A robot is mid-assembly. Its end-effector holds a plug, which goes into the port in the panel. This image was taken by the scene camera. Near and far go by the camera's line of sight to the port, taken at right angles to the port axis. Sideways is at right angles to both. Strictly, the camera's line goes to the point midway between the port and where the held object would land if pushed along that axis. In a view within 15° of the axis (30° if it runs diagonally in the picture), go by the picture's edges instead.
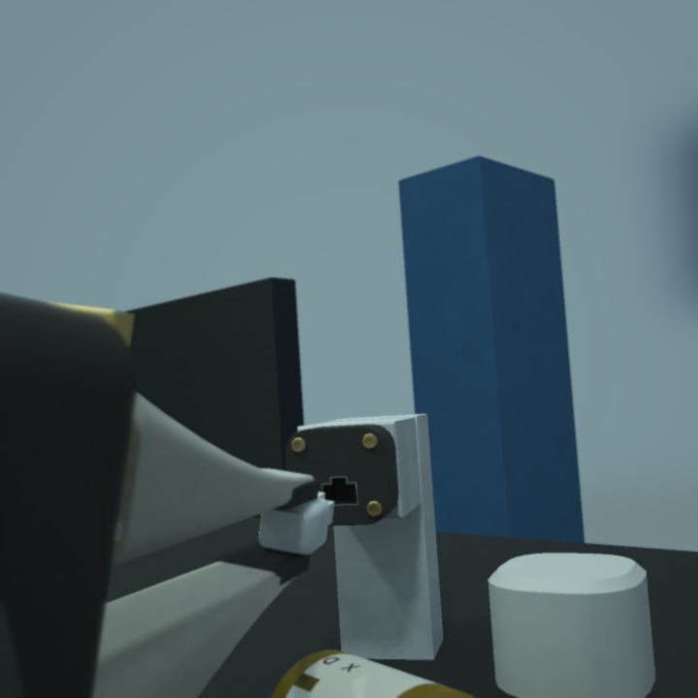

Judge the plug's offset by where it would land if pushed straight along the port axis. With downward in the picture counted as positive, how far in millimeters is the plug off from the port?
+1 mm

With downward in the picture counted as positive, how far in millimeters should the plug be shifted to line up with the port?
-1 mm

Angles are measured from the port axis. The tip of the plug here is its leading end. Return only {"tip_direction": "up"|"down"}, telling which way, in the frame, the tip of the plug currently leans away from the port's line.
{"tip_direction": "up"}

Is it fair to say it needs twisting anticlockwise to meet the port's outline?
Yes

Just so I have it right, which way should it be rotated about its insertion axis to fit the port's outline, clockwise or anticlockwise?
Anticlockwise

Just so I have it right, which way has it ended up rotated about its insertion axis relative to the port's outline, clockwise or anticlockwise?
Clockwise
